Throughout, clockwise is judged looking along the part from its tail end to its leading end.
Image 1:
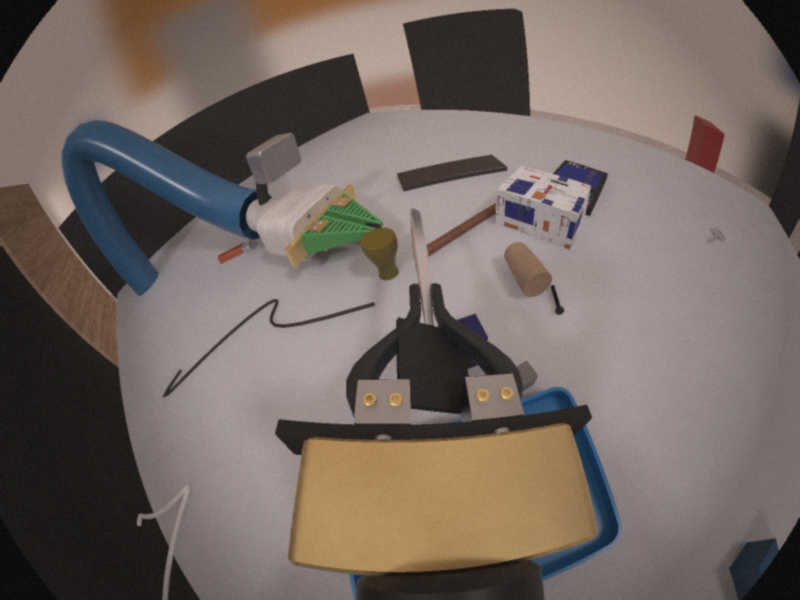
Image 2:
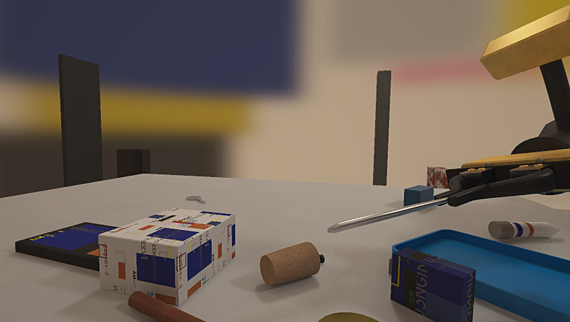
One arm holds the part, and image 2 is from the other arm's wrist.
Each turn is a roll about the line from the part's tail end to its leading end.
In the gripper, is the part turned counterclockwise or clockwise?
clockwise

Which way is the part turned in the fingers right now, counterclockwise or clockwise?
clockwise

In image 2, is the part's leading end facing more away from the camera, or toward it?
toward
